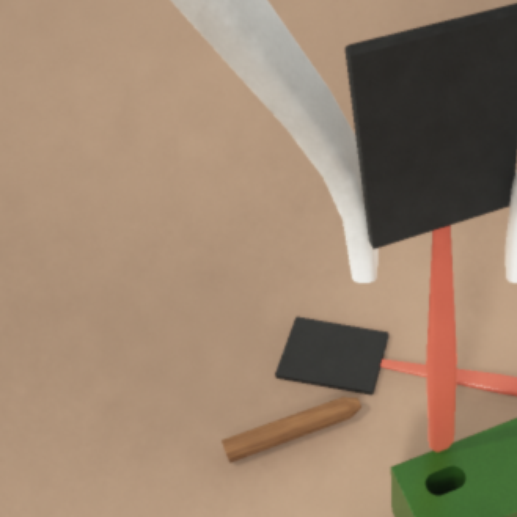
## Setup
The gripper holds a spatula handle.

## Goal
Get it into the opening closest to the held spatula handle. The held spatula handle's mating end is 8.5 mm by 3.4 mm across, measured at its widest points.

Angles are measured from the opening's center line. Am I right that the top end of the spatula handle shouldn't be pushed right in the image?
No
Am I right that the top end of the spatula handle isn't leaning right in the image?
Yes
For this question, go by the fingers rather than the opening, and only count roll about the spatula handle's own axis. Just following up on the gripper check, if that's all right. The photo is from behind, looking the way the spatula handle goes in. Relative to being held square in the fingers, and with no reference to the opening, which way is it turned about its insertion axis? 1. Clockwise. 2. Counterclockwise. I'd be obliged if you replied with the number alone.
2
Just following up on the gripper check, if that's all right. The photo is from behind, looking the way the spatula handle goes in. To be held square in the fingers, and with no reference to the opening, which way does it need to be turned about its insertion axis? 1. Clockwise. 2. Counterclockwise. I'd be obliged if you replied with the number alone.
1
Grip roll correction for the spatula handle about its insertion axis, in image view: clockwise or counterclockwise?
clockwise
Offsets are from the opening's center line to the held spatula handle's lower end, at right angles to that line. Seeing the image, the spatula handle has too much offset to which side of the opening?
The left
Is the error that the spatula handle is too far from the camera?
Yes
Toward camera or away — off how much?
11 mm away from the camera.
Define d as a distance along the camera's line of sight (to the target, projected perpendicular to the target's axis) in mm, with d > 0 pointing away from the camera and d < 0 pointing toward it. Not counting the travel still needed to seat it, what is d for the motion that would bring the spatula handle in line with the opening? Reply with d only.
-11
